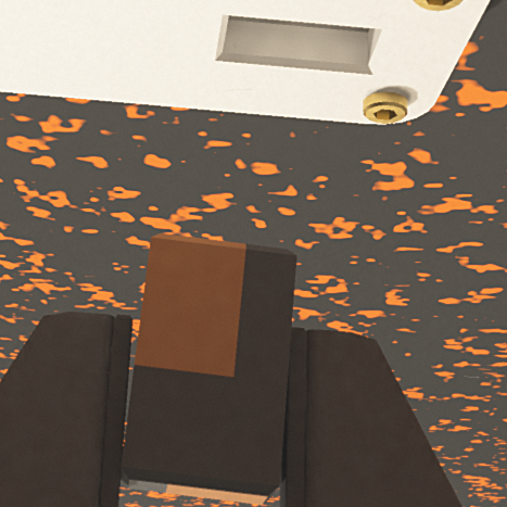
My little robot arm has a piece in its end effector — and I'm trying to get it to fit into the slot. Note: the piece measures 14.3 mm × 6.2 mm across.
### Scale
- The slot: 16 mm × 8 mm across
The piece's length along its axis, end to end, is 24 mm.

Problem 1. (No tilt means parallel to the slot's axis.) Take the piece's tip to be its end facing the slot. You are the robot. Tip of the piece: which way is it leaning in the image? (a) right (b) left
a

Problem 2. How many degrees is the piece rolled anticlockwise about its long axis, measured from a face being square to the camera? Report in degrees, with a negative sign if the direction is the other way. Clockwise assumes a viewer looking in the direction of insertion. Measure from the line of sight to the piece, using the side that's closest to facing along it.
-3

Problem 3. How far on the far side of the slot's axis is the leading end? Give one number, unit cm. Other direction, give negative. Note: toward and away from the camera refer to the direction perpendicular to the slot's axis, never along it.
0.2

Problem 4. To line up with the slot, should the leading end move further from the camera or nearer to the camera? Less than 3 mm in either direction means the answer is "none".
none
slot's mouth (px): [300, 45]
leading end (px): [222, 249]
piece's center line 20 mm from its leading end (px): [201, 449]
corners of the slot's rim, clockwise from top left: [228, 19], [383, 33], [368, 71], [221, 58]
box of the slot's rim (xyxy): [221, 19, 383, 71]
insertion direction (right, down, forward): [0.06, -0.90, 0.42]
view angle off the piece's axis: 69°
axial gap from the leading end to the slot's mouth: 2.3 cm
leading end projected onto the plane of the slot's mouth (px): [233, 52]
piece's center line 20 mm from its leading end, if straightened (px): [210, 450]
